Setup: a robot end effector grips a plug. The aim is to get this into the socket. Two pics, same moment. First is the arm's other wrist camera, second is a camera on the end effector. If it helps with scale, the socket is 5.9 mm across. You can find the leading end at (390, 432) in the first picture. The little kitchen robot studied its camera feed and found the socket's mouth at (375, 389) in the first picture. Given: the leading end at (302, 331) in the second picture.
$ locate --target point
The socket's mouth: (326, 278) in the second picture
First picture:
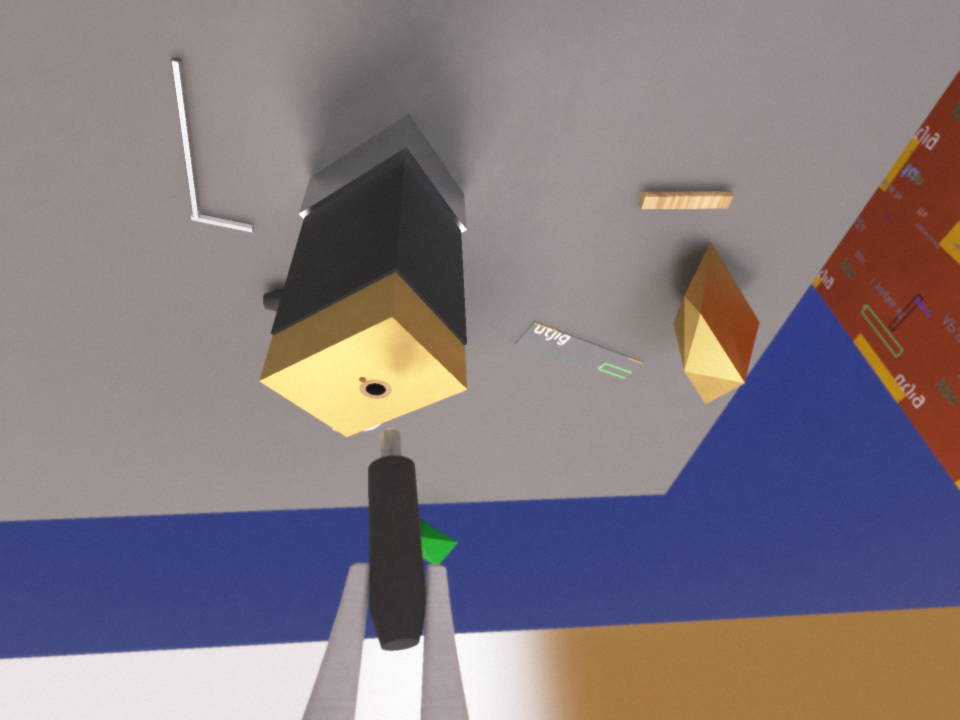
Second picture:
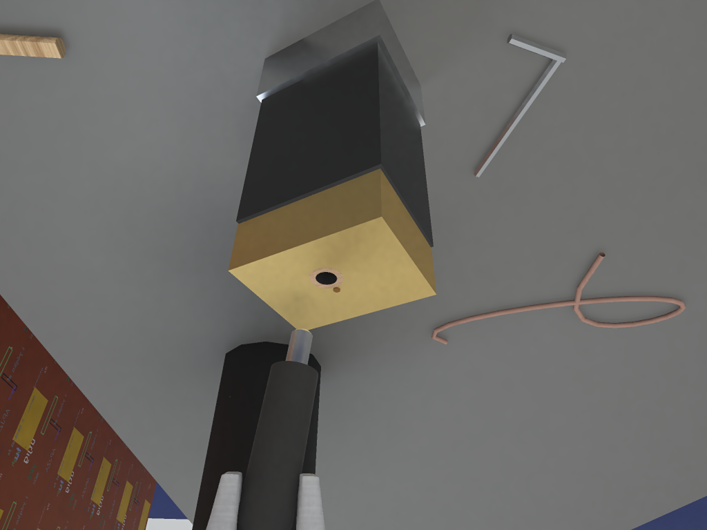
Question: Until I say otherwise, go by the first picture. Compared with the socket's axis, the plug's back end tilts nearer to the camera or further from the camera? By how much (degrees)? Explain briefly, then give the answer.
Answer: If it were straight, the plug would be seen about 58° from end-on
It's seen about 54° from end-on
Its back end leans 58 - 54 = 4° nearer to the camera, so its leading end points further from the camera
=> Nearer, 4 degrees
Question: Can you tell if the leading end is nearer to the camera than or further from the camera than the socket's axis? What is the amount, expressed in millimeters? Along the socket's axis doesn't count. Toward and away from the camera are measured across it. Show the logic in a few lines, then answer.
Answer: The first picture: leading end at (390, 432), socket at (375, 389)
The second picture: leading end at (302, 331), socket at (326, 278)
Let g be the gap along the axis, d the offset away from the first picture's camera, and s the offset to the right in the first picture
s ≈ 4.9 mm
In the first picture it looks 11.2 mm out along the axis: 0.8 g + 0.6 d - 0.01 s = 11.2
In the second picture it looks 14.1 mm out along the axis: 0.8 g - 0.59 d - 0.09 s = 14.1
Solving: g = 16.1 mm, d = -2.8 mm
=> Nearer, 2.8 mm
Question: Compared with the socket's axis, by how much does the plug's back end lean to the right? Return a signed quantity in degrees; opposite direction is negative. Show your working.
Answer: Leading end at (390, 432)
50 mm back along its center line: (399, 636)
If it were straight, that would be at (375, 643)
The difference has a component of 23.6 px to the right
At about 5.01 px/mm, that's 23.6 / 5.01 = 4.7 mm
Its back end leans asin(4.7 / 50) = 5° that way, so its leading end points to the left
=> 5
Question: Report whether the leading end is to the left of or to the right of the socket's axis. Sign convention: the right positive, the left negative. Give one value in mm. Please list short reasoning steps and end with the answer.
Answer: Leading end at (390, 432), socket at (375, 389)
Gap along the axis ≈ 16.1 mm
Pushed straight in, it lands at (393, 384)
Its miss has a component of 17.2 px to the right
Scale that way ≈ 3.52 px/mm
Offset = 17.2 / 3.52 = 4.9 mm
=> 4.9
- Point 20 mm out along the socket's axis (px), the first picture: (369, 449)
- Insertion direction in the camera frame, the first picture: [-0.05, -0.76, 0.64]
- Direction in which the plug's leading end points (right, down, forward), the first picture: [-0.16, -0.72, 0.67]
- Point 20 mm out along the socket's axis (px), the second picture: (322, 342)
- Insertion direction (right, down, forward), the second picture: [0.01, -0.78, 0.62]
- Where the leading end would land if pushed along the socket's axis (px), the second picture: (307, 281)
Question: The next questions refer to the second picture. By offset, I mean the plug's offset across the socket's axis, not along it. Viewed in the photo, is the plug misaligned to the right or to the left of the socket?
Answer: Left
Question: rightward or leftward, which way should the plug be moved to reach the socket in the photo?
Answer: rightward
